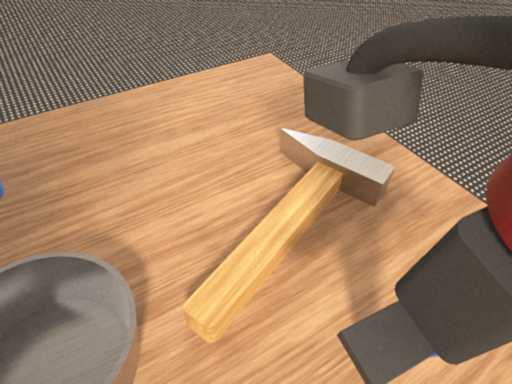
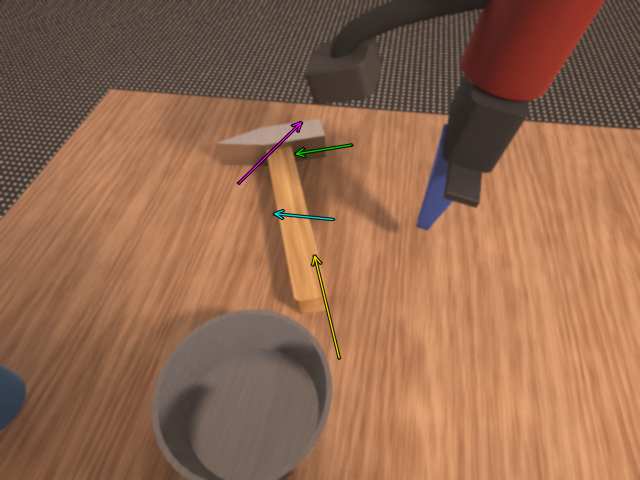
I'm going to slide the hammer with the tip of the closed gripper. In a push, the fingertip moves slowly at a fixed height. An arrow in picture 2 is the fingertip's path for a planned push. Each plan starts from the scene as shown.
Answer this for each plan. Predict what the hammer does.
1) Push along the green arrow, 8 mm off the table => It slides along with almost no turn.
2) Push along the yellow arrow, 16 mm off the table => It slides along with almost no turn.
